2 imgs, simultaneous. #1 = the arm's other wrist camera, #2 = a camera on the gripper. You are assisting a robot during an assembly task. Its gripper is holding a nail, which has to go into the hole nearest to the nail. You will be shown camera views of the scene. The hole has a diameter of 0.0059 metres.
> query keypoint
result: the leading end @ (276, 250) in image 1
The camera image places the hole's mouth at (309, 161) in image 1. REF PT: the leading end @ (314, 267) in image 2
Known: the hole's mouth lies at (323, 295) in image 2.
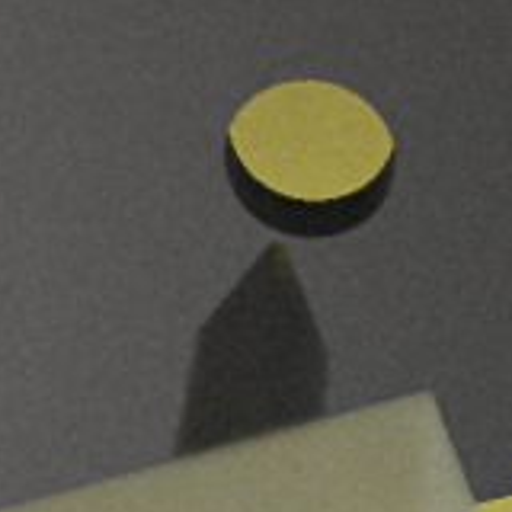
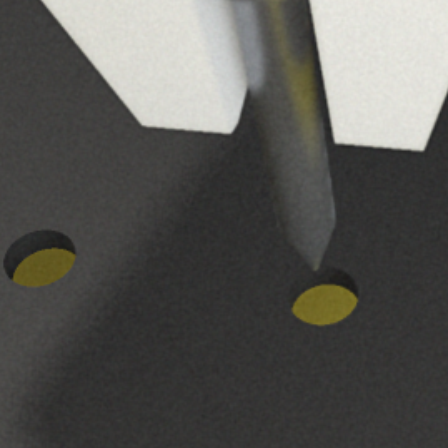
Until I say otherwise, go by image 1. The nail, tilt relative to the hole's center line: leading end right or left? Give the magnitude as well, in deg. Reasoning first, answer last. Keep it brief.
Leading end at (276, 250)
10 mm back along its center line: (250, 428)
If it were straight, that would be at (262, 420)
The difference has a component of 12.0 px left
At about 33.25 px/mm, that's 12.0 / 33.25 = 0.4 mm
Its tail end leans asin(0.4 / 10) = 2° that way, so its leading end points right
=> Right, 2 degrees

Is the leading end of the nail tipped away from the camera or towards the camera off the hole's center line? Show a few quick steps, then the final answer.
If it were straight, the nail would be seen about 30° from end-on
It's seen about 32° from end-on
Its tail end leans 32 - 30 = 2° away from the camera, so its leading end points towards the camera
=> Towards

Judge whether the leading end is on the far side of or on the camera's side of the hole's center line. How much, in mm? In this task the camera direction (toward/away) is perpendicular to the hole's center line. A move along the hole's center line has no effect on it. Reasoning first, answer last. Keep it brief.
Image 1: leading end at (276, 250), hole at (309, 161)
Image 2: leading end at (314, 267), hole at (323, 295)
Let g be the gap along the axis, d the offset away from image 1's camera, and s the offset to the right in image 1
s ≈ -0.9 mm
In image 1 it looks 2.9 mm out along the axis: 0.47 g + 0.88 d + 0.01 s = 2.9
In image 2 it looks 2.3 mm out along the axis: 0.56 g - 0.56 d + 0.61 s = 2.3
Solving: g = 5.5 mm, d = 0.4 mm
=> Far side, 0.4 mm

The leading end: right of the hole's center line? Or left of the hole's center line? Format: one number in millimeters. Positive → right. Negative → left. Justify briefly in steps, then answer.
Leading end at (276, 250), hole at (309, 161)
Gap along the axis ≈ 5.5 mm
Pushed straight in, it lands at (282, 168)
Its miss has a component of 26.4 px left
Scale that way ≈ 29.09 px/mm
Offset = 26.4 / 29.09 = 0.9 mm
=> -0.9
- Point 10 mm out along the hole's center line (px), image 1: (300, 315)
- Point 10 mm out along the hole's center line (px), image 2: (311, 224)
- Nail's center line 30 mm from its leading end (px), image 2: (269, 5)
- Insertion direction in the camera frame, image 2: [-0.06, 0.57, 0.82]
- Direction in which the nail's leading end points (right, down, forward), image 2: [-0.07, 0.53, 0.84]
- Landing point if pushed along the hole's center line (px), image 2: (320, 305)
